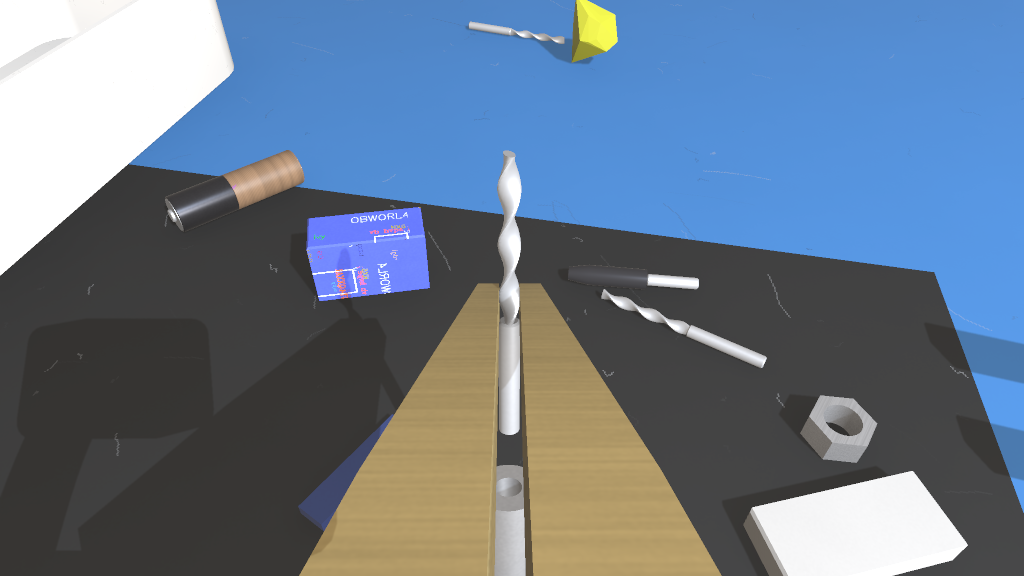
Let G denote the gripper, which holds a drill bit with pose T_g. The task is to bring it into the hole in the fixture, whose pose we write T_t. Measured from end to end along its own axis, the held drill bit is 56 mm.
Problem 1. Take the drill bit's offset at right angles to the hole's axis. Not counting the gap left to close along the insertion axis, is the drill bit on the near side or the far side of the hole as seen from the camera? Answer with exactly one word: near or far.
far
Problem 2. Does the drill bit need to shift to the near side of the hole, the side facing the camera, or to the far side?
near
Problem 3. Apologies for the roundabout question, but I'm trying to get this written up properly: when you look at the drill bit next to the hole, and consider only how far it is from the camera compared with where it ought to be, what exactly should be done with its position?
Move it closer to the camera
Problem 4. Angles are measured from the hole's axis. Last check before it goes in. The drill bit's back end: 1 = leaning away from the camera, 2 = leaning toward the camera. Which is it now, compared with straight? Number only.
2
